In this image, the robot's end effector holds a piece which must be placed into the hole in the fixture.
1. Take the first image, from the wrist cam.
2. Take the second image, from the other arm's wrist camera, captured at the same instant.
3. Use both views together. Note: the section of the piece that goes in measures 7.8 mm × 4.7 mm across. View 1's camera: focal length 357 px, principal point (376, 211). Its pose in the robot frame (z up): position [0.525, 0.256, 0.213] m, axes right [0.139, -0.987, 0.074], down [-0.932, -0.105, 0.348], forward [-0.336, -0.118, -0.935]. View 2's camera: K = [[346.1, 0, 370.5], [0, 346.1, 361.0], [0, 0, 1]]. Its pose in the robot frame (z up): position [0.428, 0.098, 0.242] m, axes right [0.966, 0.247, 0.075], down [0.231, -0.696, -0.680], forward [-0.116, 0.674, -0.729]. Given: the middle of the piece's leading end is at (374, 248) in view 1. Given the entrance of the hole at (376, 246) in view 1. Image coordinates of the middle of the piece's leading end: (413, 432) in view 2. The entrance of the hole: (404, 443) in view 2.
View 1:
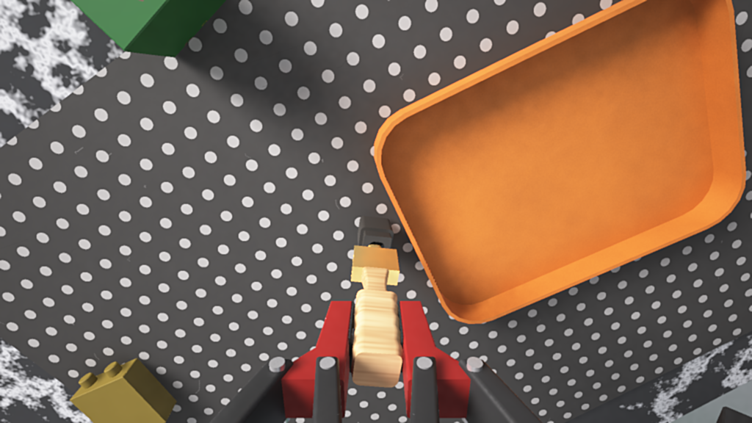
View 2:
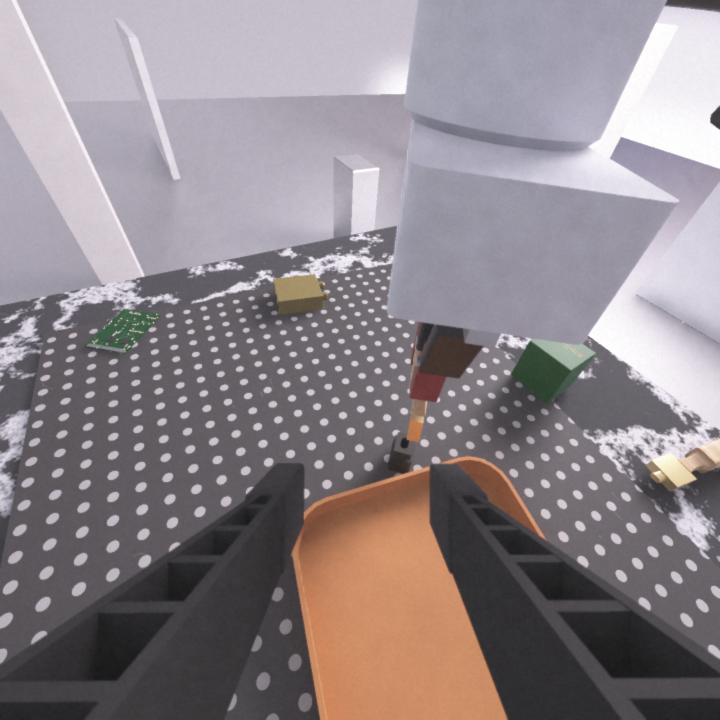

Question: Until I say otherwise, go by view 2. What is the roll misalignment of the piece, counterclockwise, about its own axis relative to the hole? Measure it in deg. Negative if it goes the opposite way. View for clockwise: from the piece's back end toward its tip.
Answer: 1
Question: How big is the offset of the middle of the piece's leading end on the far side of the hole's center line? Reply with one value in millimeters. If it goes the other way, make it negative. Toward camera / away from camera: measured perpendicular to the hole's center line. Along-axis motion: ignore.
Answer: 3.1
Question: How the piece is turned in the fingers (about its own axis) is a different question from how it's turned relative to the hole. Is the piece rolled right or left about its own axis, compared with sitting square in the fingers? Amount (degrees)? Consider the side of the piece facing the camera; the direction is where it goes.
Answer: Left, 7°
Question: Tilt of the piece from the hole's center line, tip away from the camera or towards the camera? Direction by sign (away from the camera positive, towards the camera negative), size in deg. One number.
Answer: -3
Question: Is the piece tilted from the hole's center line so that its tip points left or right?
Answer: Right
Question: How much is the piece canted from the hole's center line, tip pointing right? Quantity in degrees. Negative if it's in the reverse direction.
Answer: 4
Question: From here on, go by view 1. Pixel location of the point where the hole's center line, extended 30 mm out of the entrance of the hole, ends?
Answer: (381, 272)
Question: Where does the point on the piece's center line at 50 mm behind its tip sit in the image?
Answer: (375, 307)
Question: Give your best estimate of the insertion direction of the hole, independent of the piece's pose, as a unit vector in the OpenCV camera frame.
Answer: [-0.07, -0.35, 0.93]
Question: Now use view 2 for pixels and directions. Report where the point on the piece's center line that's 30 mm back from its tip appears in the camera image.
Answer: (419, 404)
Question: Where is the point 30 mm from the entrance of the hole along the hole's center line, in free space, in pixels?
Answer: (411, 419)
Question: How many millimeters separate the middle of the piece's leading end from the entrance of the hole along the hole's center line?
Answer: 11.7 mm
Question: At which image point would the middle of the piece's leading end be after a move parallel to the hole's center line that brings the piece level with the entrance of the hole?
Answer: (411, 441)
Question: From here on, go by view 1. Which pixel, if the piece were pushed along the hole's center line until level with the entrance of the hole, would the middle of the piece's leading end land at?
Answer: (373, 239)
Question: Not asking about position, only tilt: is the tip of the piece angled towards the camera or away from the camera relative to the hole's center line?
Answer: Towards
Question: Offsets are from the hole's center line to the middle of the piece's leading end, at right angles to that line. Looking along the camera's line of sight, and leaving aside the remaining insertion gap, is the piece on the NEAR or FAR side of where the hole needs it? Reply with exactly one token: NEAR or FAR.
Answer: NEAR
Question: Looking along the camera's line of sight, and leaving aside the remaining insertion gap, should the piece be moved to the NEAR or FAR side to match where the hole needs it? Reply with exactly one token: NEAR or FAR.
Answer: FAR
